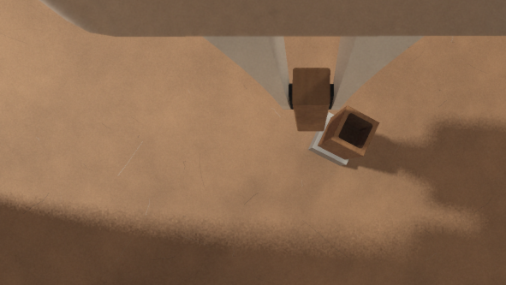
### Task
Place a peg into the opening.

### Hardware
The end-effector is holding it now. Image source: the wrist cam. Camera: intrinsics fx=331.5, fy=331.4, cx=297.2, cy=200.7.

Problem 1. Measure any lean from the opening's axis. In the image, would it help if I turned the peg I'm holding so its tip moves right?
No

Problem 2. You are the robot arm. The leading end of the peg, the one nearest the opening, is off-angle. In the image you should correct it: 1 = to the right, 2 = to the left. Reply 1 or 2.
2

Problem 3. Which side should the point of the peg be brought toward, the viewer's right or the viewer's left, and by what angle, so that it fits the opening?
The viewer's left, 10°

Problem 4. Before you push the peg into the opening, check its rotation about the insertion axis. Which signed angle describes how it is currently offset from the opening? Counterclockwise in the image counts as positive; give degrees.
+25°

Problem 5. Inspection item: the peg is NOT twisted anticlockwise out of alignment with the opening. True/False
False

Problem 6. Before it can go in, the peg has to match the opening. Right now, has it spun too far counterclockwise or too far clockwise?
counterclockwise

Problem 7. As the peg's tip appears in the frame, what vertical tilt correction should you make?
Tip tilted up

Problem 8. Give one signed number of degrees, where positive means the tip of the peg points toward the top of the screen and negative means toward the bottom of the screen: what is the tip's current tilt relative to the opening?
-4

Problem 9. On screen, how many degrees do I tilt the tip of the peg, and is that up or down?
4°, up

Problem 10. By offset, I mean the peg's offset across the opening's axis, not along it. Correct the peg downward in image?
Yes

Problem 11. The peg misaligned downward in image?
No

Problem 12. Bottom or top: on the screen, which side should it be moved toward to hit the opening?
bottom

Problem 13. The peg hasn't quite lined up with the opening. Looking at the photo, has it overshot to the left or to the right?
It has overshot to the left.

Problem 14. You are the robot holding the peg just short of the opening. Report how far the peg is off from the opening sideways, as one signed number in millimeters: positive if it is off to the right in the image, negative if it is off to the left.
-26 mm

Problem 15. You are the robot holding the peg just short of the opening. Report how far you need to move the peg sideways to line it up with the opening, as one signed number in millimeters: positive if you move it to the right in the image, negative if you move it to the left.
+26 mm
